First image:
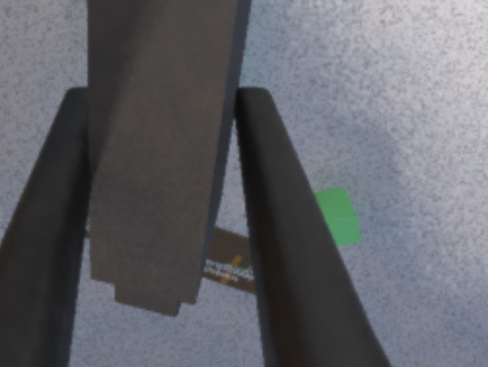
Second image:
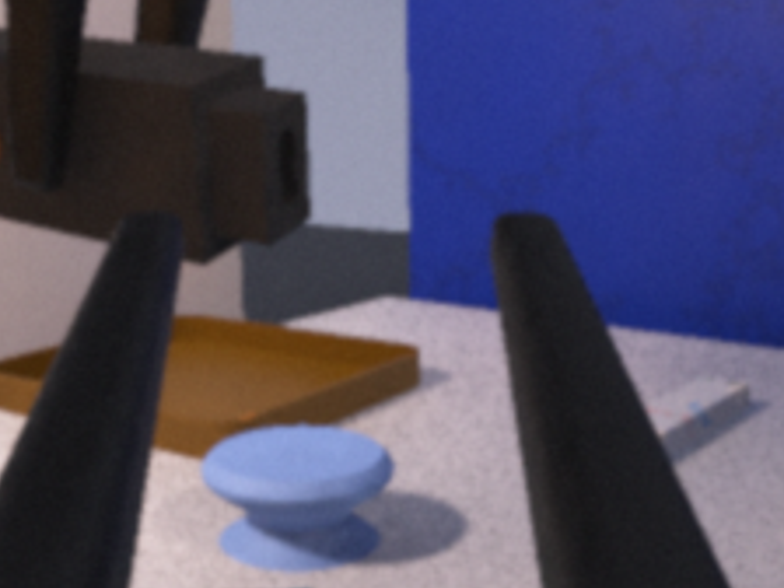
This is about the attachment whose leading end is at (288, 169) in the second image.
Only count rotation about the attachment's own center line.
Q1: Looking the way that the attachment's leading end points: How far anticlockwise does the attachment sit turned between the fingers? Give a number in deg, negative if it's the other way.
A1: -13

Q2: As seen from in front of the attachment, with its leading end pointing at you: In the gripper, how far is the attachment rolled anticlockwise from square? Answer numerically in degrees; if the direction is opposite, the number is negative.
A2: 13
